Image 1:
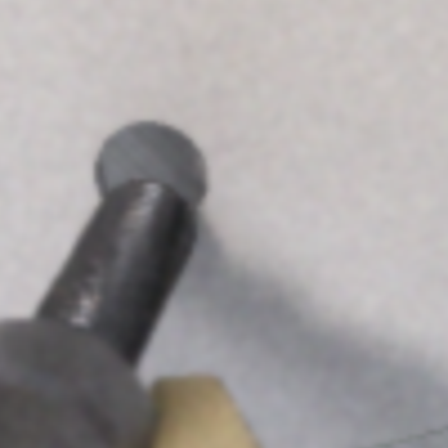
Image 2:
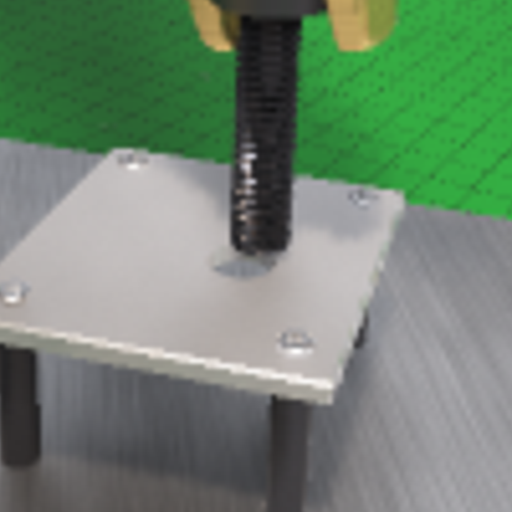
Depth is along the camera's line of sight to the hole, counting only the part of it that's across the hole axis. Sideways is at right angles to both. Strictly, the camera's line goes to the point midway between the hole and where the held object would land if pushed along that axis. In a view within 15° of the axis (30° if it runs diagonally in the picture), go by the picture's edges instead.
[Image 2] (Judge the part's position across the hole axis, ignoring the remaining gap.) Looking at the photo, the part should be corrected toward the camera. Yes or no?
Yes
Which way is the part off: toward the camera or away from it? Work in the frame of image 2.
Away from the camera, 2.6 mm.
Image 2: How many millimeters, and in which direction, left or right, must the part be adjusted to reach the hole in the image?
2.2 mm, left
